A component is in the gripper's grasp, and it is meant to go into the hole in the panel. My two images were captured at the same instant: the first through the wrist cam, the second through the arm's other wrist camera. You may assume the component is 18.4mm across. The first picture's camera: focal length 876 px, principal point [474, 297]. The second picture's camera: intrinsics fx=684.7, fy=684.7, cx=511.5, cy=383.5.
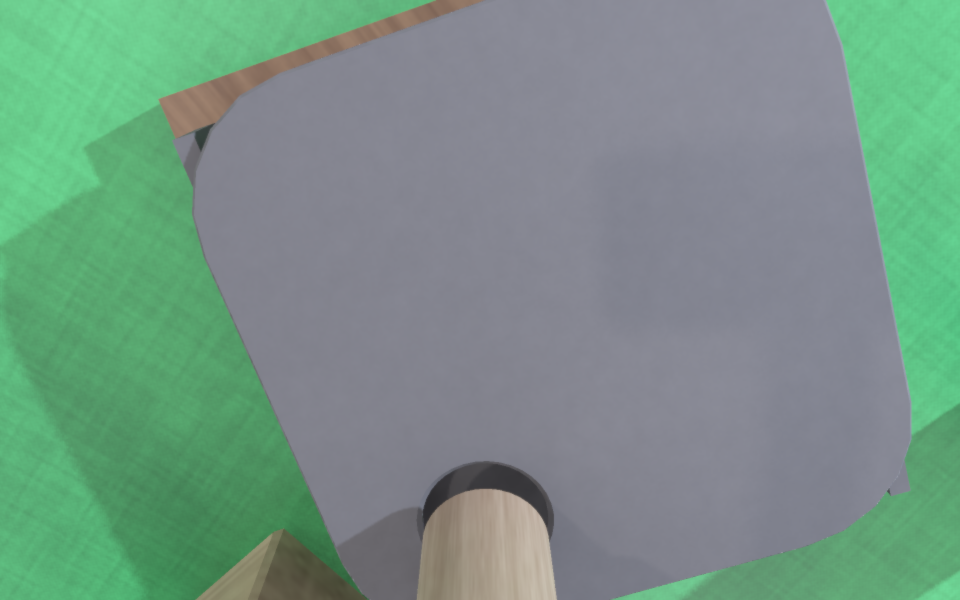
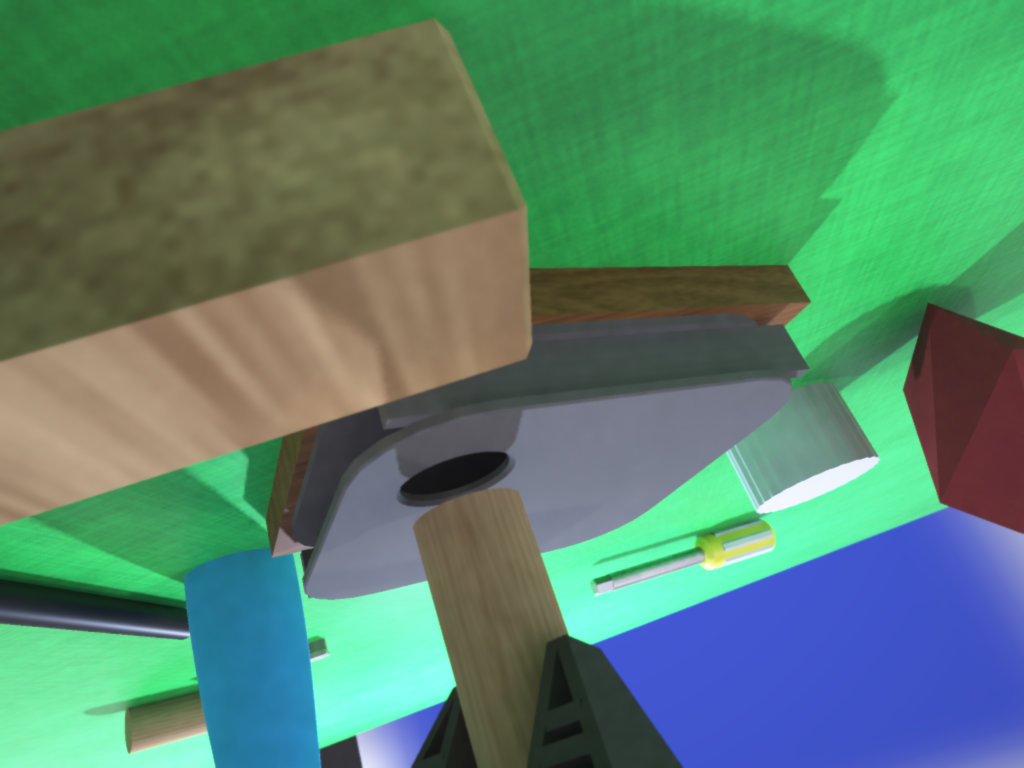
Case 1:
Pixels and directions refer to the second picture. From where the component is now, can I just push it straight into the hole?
Yes. It's lined up and straight, so push it straight in.
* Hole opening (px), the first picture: [485, 522]
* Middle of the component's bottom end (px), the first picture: [485, 544]
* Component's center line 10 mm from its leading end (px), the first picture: [486, 587]
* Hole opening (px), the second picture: [457, 480]
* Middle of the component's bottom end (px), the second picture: [467, 512]
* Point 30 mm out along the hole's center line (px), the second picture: [513, 662]
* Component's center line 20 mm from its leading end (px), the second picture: [505, 634]
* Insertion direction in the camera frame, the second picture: [-0.32, -0.84, 0.43]
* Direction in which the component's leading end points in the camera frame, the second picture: [-0.32, -0.84, 0.43]
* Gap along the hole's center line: 6 mm
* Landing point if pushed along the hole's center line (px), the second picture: [457, 480]
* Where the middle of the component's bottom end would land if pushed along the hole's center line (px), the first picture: [485, 521]
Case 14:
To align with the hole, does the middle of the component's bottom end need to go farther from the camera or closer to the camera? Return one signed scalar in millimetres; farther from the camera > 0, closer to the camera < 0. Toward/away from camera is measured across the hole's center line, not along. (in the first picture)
0
